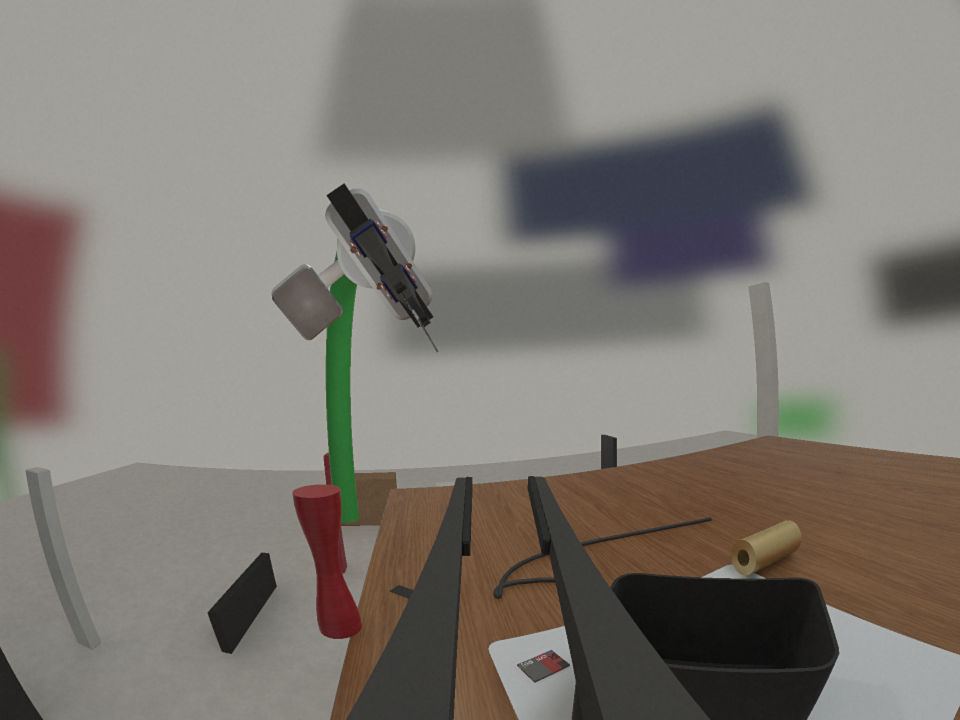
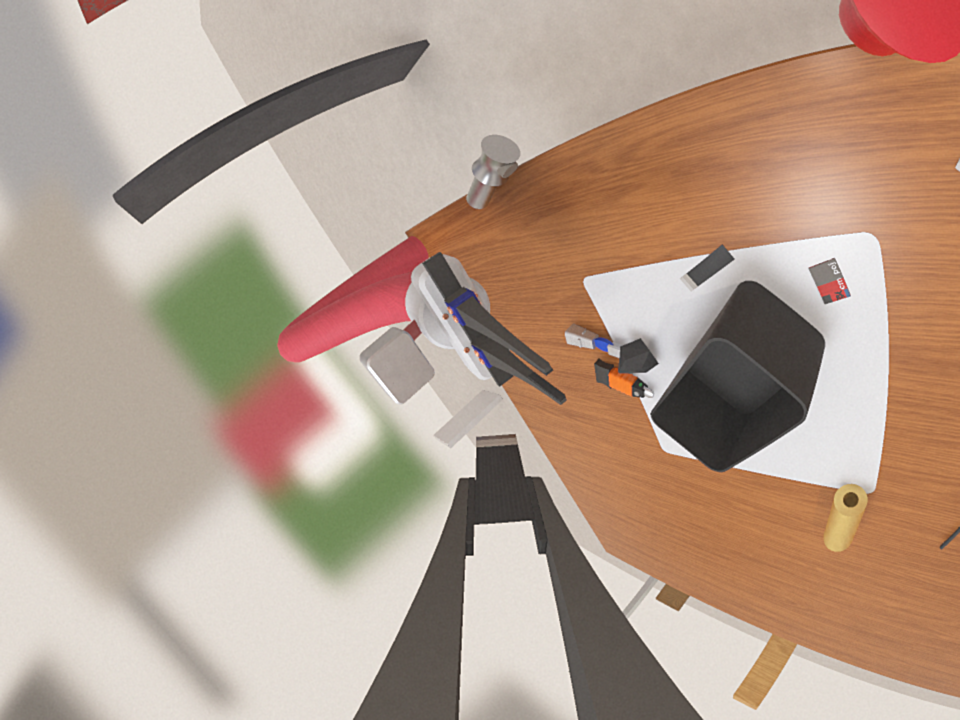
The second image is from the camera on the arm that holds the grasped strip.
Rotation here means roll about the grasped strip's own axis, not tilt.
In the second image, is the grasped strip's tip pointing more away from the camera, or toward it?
away
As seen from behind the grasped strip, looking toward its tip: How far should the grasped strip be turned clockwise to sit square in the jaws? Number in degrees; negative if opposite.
4.3
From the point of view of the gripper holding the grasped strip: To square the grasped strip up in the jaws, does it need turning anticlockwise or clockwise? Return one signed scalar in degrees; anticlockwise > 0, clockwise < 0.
-4.3
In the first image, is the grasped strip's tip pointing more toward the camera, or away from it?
toward
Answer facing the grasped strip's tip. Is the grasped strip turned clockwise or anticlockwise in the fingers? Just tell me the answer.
clockwise
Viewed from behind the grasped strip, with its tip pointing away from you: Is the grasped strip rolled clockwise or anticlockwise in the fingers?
anticlockwise
